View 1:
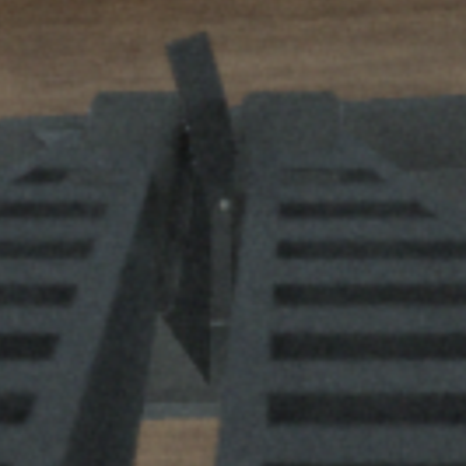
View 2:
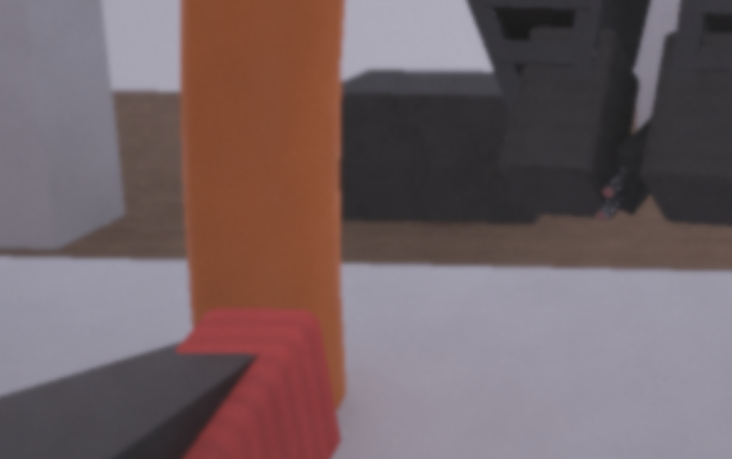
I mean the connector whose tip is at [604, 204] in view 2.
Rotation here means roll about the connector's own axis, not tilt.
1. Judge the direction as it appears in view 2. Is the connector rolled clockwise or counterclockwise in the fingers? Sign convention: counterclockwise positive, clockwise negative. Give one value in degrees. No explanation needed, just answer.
-18
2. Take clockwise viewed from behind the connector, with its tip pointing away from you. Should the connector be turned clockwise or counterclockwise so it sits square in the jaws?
clockwise
